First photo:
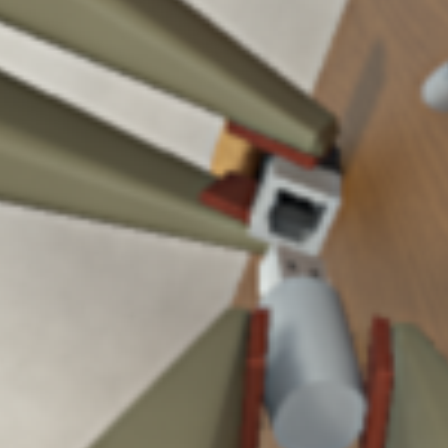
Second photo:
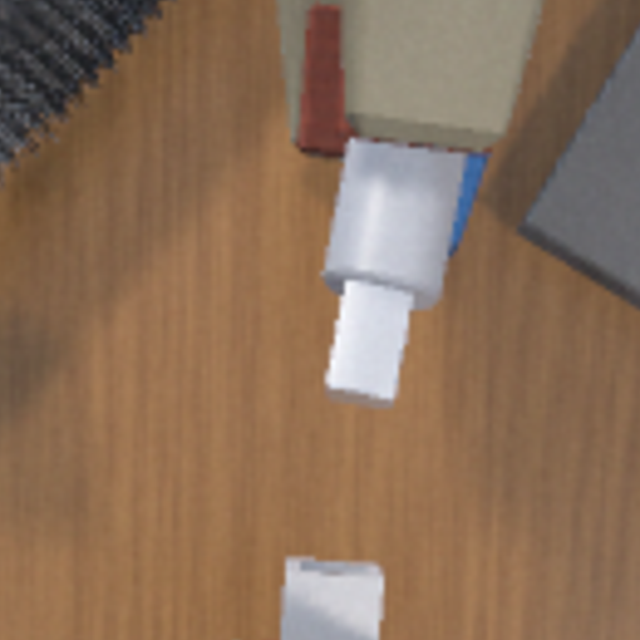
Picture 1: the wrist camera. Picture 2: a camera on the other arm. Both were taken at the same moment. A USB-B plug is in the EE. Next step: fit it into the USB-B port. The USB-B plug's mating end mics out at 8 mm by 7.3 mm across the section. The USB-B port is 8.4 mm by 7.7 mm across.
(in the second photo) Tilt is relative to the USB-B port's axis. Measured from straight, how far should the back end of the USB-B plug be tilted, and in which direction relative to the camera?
11.5°, toward the camera
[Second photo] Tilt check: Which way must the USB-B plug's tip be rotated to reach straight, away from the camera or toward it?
The tip must be rotated 11.5° away from the camera.
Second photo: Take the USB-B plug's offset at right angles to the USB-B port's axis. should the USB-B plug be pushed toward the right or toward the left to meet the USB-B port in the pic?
toward the left
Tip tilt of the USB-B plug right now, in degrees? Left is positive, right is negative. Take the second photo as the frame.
+5.9°
